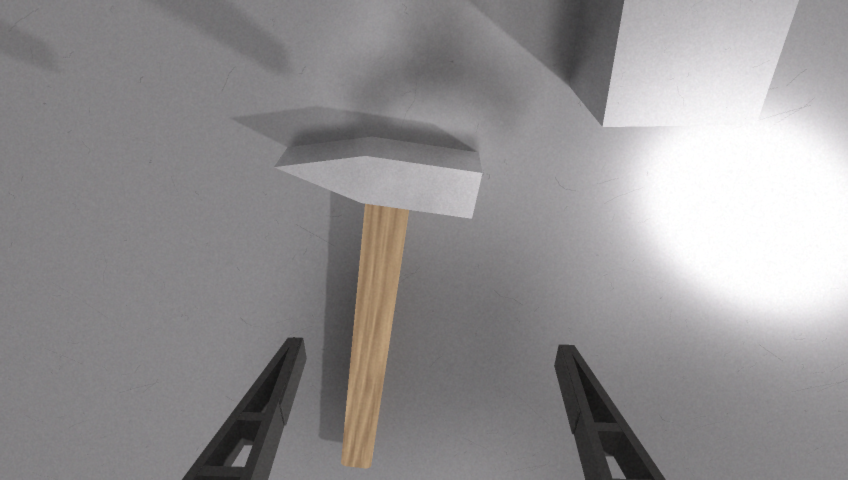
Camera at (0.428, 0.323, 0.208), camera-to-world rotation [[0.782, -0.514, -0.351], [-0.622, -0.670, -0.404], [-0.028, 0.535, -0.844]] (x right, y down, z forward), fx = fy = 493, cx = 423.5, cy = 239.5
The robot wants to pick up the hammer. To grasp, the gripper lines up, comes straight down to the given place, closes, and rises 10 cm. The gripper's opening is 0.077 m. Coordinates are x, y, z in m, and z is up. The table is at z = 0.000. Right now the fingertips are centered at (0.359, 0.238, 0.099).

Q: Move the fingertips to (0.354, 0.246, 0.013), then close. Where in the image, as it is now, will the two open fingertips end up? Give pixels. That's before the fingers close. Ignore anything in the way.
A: (329, 204) and (500, 208)

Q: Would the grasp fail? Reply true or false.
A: false

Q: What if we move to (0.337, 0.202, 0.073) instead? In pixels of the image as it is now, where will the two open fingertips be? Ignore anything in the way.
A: (348, 377) and (542, 382)

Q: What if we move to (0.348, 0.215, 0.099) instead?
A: (332, 402) and (563, 409)

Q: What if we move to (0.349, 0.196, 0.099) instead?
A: (371, 430) and (592, 436)

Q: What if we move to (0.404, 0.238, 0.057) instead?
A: (422, 205) and (645, 209)
